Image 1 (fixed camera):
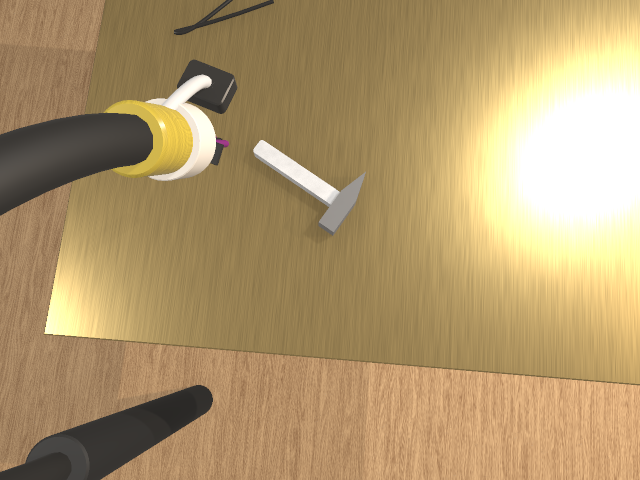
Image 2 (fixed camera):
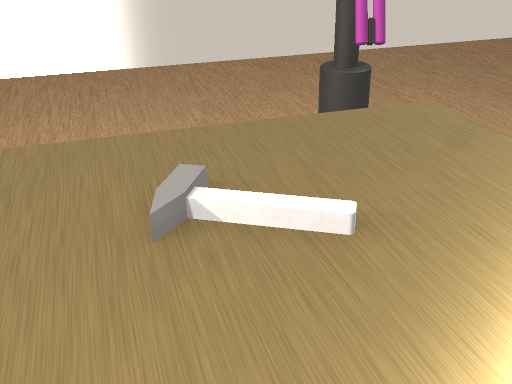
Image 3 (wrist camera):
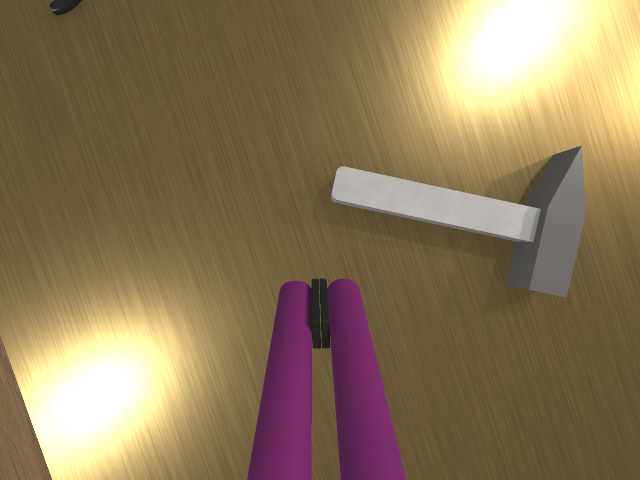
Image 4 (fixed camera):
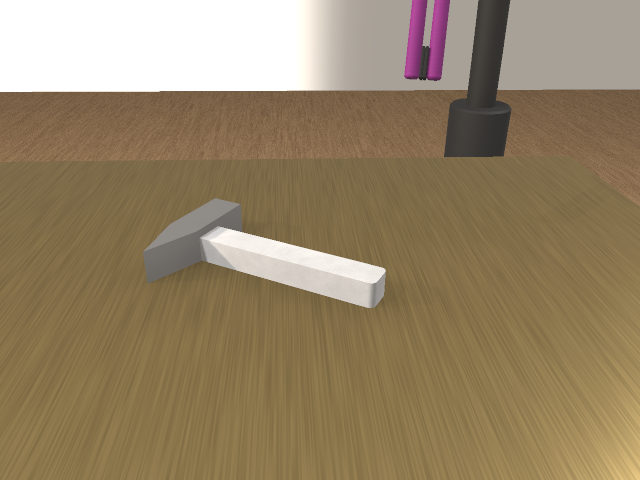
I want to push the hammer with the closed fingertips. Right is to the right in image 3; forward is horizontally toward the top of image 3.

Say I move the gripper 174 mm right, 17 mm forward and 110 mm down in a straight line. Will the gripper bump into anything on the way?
No.
